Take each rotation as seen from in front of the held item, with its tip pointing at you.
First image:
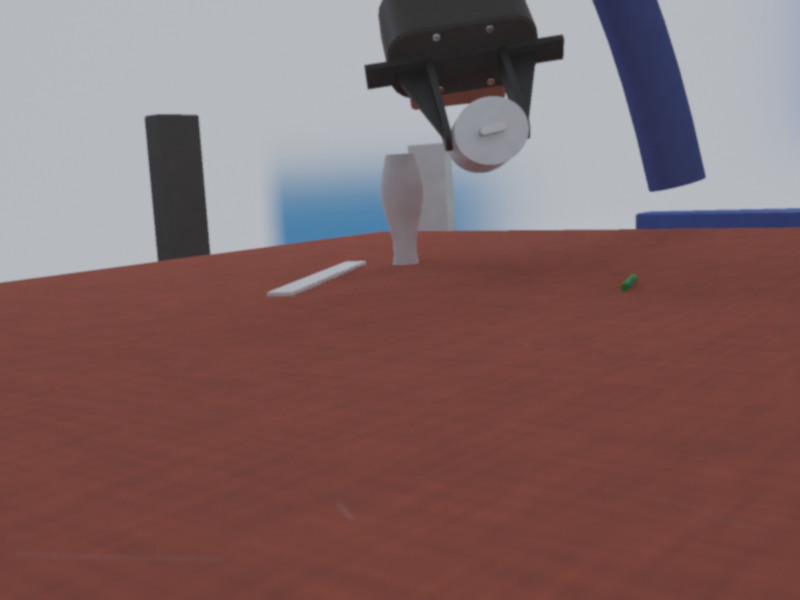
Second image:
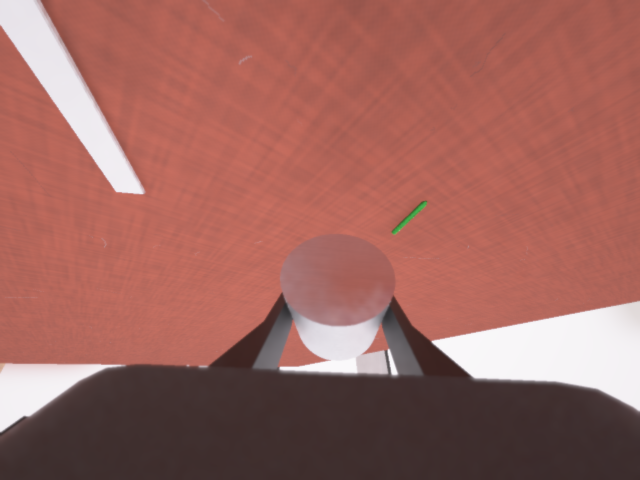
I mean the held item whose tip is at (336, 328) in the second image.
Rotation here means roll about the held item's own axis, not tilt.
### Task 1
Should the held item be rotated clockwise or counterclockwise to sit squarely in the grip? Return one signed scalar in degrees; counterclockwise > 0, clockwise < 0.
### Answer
-4
